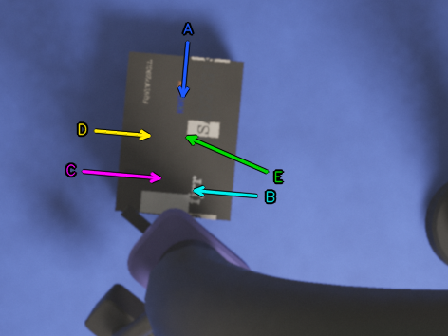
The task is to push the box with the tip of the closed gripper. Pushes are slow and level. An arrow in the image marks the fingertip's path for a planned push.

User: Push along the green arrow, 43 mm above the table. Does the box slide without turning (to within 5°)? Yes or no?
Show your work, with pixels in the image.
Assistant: The push goes from [266, 171] to [187, 137].
In the image, it goes mostly left.
The center of mass is at [179, 136].
The push's line passes through the center of mass.
Pushing left, through the center of mass, slides it with almost no turn.
Answer: Yes
